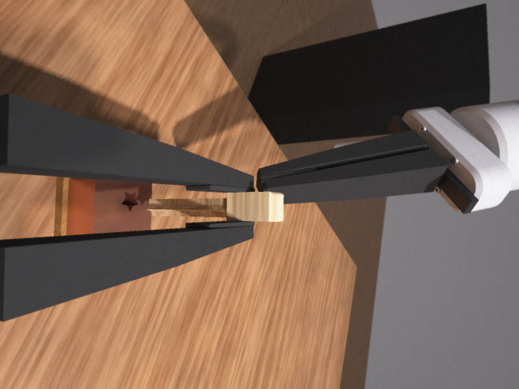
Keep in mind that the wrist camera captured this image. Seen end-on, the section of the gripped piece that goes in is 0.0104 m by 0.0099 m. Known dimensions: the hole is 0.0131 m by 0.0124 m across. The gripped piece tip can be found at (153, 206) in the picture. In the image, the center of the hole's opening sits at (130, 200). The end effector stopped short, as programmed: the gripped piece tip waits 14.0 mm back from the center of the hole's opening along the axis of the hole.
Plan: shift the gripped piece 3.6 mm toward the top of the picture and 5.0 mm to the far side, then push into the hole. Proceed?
No. That move goes the wrong way. Move the gripped piece 3.6 mm toward the top of the picture and 5.0 mm to the near side. Then slide it straight in.
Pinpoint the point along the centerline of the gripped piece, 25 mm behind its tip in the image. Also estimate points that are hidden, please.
(184, 206)
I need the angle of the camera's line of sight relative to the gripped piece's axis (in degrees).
43
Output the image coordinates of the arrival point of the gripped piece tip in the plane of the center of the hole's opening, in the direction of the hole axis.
(137, 206)
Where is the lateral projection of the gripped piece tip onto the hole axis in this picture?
(146, 200)
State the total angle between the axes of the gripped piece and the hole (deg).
0
